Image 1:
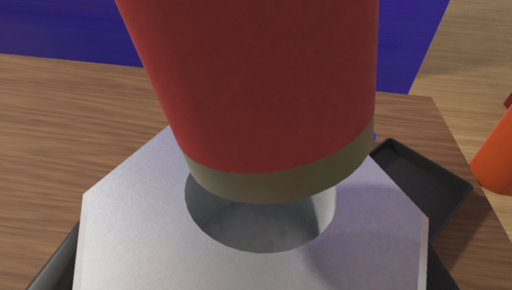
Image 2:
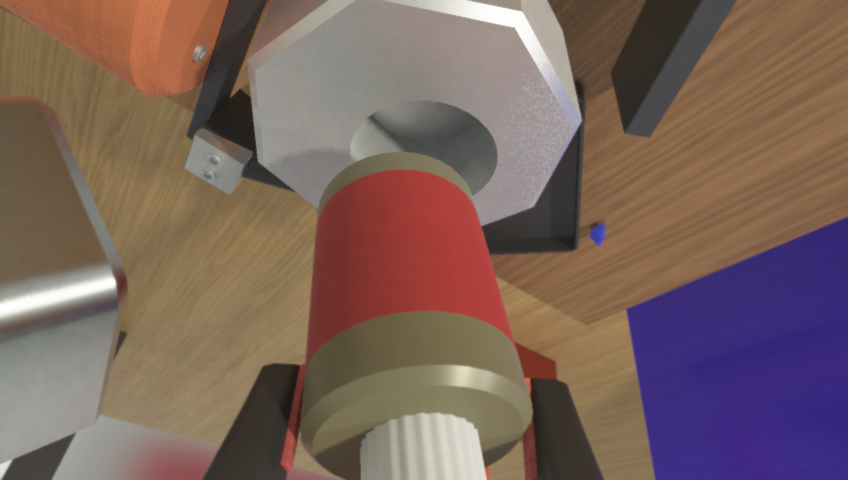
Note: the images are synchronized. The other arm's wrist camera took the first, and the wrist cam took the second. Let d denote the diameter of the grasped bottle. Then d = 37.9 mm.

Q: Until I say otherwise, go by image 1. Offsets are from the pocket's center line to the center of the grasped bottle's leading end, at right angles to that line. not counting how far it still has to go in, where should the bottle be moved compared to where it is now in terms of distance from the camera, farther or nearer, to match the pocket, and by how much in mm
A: farther, 5.0 mm
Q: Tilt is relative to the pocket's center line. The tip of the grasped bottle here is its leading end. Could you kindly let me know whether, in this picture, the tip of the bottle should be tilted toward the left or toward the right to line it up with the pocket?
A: The tip should be tilted toward the left.
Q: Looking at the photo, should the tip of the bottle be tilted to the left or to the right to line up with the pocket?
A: To the left.
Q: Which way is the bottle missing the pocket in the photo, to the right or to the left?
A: It's missing it to the right.
